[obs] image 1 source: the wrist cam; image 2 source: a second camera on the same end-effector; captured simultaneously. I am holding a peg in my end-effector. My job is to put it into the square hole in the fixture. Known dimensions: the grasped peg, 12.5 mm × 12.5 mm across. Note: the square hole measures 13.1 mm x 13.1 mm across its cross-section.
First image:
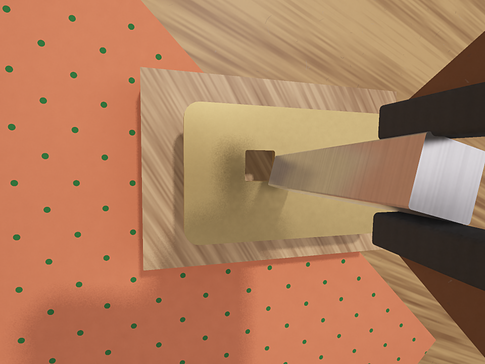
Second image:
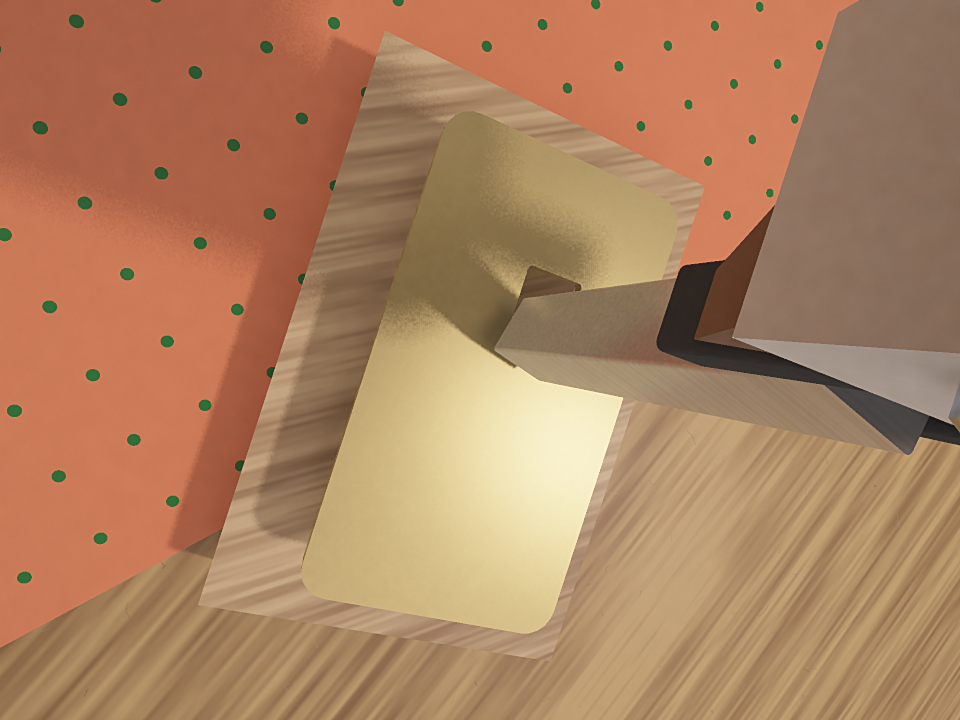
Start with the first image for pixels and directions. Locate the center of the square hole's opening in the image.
(260, 165)
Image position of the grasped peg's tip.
(285, 174)
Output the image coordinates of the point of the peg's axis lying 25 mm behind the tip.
(314, 175)
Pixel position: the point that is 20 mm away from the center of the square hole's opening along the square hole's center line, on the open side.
(278, 167)
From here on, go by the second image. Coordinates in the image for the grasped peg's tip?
(533, 339)
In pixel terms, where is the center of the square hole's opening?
(547, 303)
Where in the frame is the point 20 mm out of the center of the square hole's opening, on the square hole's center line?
(590, 302)
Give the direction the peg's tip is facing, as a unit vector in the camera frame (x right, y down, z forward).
[-0.33, -0.05, 0.94]
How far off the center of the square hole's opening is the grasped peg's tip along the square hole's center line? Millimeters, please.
6.6 mm
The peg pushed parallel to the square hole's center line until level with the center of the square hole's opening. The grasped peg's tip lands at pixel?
(521, 338)
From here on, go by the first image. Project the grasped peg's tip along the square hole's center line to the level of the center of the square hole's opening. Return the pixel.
(279, 173)
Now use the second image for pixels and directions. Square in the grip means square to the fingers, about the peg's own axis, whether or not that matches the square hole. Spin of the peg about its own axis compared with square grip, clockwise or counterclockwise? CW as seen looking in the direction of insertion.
clockwise
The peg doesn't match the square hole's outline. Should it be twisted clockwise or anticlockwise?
anticlockwise
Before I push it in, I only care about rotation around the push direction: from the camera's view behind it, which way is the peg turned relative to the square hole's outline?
Clockwise
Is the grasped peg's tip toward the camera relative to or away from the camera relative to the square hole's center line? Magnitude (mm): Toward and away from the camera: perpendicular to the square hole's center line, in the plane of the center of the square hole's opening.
5.3 mm toward
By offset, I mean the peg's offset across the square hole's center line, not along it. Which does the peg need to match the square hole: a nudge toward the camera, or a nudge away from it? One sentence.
It needs a nudge away from the camera.
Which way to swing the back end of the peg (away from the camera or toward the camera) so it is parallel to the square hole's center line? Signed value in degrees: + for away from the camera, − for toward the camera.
-3.5
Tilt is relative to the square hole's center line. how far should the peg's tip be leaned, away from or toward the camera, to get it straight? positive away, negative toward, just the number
+3.5°
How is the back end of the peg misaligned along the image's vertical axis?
Tilted up
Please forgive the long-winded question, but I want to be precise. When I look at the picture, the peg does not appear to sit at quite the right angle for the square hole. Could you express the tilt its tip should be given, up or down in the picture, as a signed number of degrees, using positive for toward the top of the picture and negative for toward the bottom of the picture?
+2.1°
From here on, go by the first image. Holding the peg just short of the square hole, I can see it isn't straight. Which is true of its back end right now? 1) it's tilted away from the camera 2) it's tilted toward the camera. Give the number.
2
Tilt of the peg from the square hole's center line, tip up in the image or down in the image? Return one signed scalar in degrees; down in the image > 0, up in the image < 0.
+2.4
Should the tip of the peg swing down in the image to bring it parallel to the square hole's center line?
no
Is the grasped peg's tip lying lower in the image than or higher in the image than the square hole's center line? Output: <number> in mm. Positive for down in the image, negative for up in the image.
+2.1
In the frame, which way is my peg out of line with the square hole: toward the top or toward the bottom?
bottom
